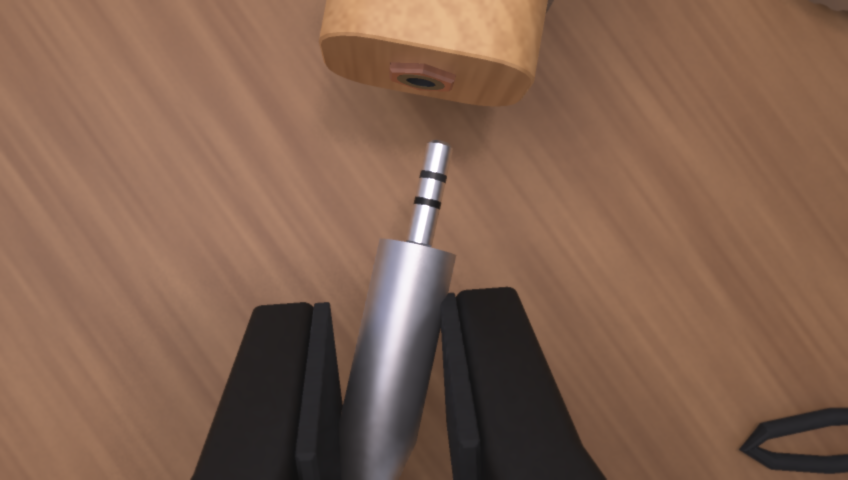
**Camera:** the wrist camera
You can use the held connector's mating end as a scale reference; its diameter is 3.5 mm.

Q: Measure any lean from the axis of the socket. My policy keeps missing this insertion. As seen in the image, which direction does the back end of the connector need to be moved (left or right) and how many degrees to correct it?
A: Right, 2 degrees
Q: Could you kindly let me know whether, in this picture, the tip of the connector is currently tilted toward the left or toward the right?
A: The tip is tilted toward the right.
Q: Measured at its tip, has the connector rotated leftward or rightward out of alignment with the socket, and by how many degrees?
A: Rightward, 2°
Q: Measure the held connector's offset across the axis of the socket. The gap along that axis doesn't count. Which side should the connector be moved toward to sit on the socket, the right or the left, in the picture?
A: left
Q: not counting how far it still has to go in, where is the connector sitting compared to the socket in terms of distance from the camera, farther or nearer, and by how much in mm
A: nearer, 1.7 mm
